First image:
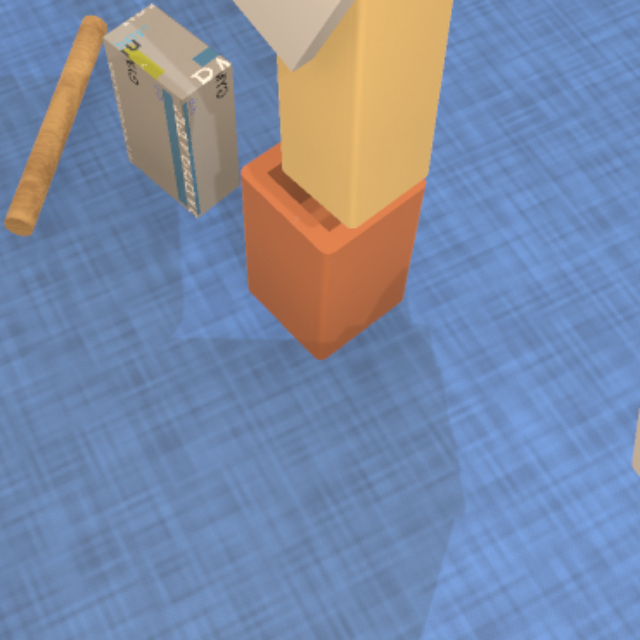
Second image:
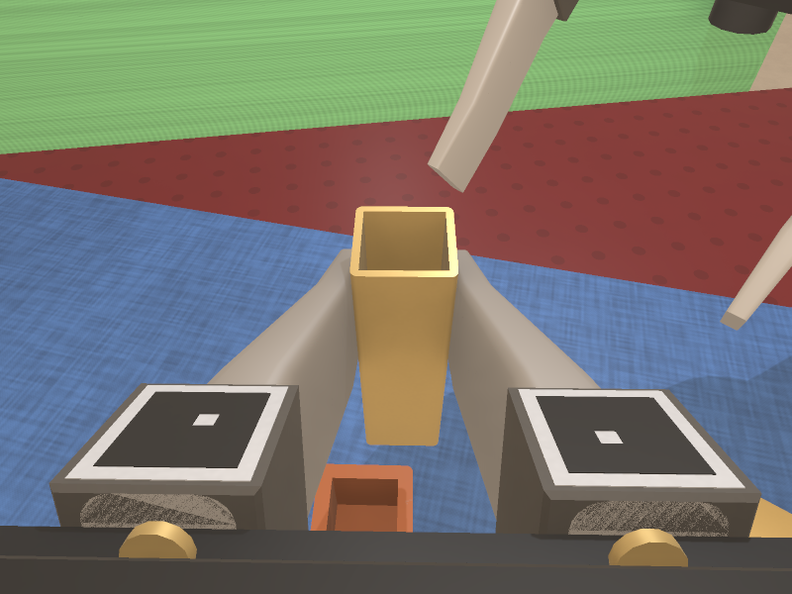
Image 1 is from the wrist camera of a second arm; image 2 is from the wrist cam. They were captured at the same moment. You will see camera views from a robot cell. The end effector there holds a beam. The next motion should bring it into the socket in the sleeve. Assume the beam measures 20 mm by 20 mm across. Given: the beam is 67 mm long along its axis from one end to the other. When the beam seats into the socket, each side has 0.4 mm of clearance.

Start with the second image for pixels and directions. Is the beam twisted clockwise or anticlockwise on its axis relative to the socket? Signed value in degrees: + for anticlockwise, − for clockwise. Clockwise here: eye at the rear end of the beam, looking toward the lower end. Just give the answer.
1
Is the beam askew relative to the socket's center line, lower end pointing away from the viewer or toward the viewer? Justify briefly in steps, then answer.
If it were straight, the beam would be seen about 32° from end-on
It's seen about 29° from end-on
Its rear end leans 32 - 29 = 3° toward the viewer, so its lower end points away from the viewer
Answer: away
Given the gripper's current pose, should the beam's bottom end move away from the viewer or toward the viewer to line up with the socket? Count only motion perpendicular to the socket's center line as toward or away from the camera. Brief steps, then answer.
The second image: lower end at (402, 413), socket at (362, 511)
The first image: lower end at (354, 170), socket at (333, 177)
Let g be the gap along the axis, d the offset away from the second image's camera, and s the offset to the right in the second image
s ≈ 13.0 mm
In the second image it looks 24.4 mm out along the axis: 0.39 g + 0.92 d - 0.09 s = 24.4
In the first image it looks 1.5 mm out along the axis: 0.63 g - 0.5 d - 0.59 s = 1.5
Solving: g = 27.4 mm, d = 16.2 mm
Answer: toward
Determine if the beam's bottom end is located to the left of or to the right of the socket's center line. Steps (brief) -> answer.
Lower end at (402, 413), socket at (362, 511)
Gap along the axis ≈ 27.7 mm
Pushed straight in, it lands at (402, 459)
Its miss has a component of 41.5 px to the right
Scale that way ≈ 3.2 px/mm
Offset = 41.5 / 3.2 = 13.0 mm
Answer: right
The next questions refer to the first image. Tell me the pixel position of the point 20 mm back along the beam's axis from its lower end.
(358, 90)
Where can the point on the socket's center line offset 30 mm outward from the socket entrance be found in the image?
(339, 77)
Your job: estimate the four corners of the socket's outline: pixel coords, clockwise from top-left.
(266, 172), (336, 125), (400, 181), (329, 232)
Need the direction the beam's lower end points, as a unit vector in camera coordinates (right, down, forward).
[0.03, 0.48, 0.87]
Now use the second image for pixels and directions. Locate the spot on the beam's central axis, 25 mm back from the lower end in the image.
(403, 363)
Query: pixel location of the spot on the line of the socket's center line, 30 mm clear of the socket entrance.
(357, 464)
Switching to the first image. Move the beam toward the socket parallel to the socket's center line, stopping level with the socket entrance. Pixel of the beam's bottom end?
(346, 255)
